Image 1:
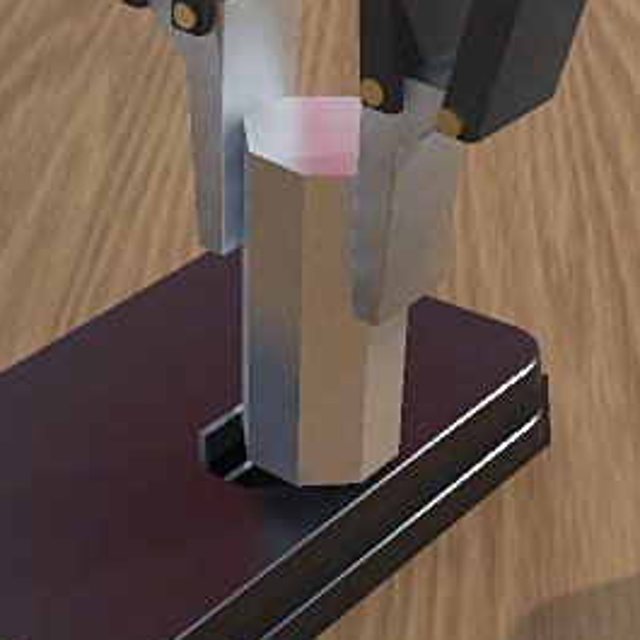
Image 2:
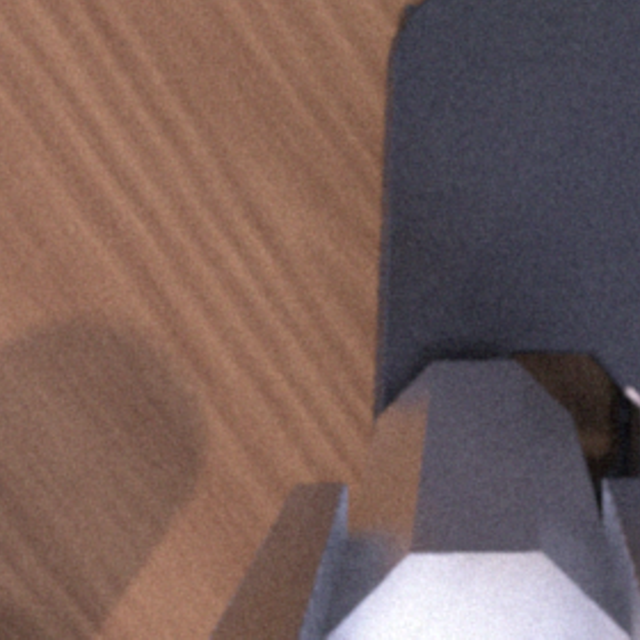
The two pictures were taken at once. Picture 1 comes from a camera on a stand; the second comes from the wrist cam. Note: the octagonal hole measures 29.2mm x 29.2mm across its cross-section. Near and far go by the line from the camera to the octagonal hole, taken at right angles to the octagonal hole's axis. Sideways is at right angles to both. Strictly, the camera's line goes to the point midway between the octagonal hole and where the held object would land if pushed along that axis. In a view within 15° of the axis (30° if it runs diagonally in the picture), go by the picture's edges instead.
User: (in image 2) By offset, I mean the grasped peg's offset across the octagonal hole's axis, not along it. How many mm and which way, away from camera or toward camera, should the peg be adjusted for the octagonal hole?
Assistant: 7.3 mm away from the camera.
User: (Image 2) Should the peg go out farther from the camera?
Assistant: Yes
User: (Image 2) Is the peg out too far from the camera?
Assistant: No
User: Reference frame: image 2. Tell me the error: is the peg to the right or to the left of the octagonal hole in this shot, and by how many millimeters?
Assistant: To the left, 10.6 millimeters
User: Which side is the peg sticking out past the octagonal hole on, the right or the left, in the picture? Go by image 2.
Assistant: left
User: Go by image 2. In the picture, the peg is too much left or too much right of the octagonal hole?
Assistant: Too much left
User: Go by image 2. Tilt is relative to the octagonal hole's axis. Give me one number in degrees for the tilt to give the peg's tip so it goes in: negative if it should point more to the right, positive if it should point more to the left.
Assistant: +8°
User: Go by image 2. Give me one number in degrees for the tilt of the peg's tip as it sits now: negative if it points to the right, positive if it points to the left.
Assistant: -8°
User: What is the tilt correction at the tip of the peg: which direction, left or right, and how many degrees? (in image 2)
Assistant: Left, 8°
